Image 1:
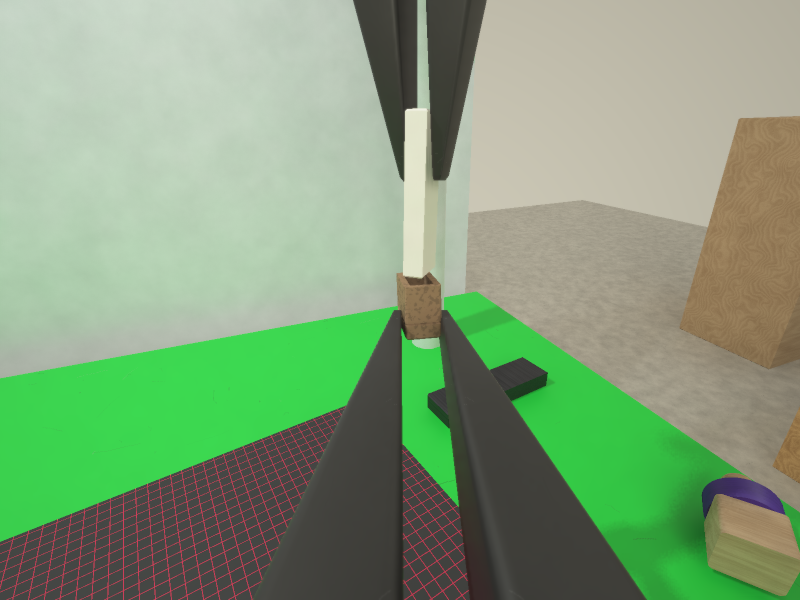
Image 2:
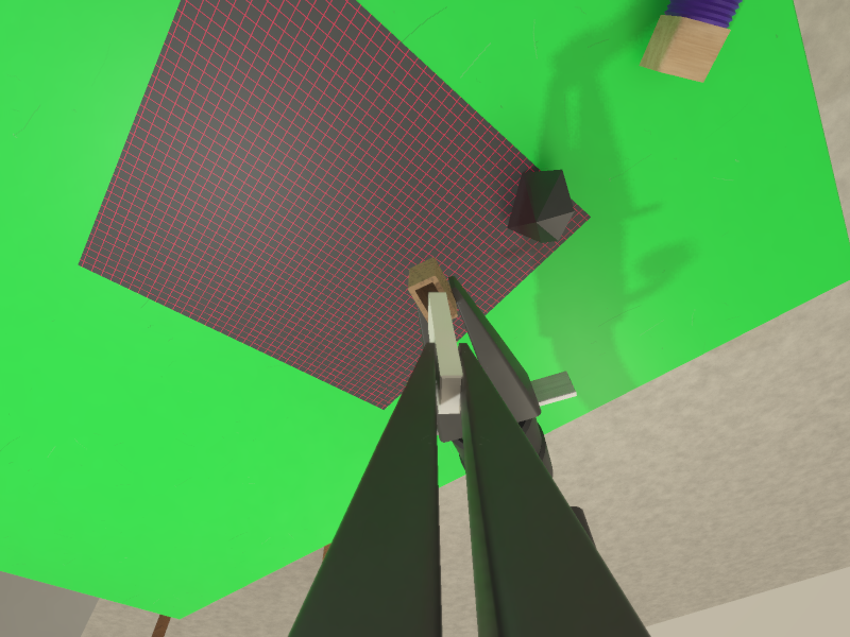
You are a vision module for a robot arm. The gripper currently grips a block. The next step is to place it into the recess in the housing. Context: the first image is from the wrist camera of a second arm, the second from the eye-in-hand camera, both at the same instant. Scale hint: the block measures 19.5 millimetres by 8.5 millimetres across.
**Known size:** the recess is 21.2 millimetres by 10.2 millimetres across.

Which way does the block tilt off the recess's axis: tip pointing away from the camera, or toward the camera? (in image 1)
away
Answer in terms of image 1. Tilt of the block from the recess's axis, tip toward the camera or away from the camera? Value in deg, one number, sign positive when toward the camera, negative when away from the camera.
-2
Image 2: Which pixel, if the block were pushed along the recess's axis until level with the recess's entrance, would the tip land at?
(436, 305)
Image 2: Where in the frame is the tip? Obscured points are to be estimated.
(436, 308)
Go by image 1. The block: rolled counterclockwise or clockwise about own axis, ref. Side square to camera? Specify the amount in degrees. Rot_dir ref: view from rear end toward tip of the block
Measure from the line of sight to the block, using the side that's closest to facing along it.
clockwise, 17°
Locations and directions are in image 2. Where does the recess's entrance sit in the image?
(433, 302)
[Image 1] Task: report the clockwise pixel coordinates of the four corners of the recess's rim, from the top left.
(402, 274), (424, 272), (433, 283), (410, 285)
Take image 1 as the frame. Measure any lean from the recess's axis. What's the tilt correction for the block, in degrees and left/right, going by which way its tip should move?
3° right
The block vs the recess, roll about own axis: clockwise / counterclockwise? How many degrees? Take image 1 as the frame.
clockwise, 28°
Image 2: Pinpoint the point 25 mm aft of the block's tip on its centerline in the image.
(441, 337)
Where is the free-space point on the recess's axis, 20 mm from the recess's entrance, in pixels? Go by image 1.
(416, 233)
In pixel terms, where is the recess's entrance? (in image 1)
(417, 278)
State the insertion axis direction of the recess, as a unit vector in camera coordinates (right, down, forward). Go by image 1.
[0.03, 0.95, 0.30]
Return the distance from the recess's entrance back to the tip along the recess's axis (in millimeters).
3.4 mm
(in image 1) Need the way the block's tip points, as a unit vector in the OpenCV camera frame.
[-0.01, 0.94, 0.33]
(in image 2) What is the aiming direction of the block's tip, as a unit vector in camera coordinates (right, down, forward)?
[-0.06, -0.53, 0.84]
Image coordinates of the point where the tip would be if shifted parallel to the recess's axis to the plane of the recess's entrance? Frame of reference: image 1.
(419, 279)
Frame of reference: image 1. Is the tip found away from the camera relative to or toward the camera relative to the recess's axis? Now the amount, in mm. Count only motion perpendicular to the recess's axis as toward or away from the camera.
toward, 2.1 mm
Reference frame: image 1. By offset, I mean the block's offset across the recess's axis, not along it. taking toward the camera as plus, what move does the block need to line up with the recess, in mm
-2.1 mm
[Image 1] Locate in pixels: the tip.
(419, 272)
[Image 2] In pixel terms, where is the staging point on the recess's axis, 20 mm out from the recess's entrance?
(434, 323)
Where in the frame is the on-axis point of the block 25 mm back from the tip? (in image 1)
(421, 214)
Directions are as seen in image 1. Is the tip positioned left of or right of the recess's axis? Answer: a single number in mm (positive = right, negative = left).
1.1
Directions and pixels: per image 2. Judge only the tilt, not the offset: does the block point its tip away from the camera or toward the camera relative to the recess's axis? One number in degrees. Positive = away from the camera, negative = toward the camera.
-1
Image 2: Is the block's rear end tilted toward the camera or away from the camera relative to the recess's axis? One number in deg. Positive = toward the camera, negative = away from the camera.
-1
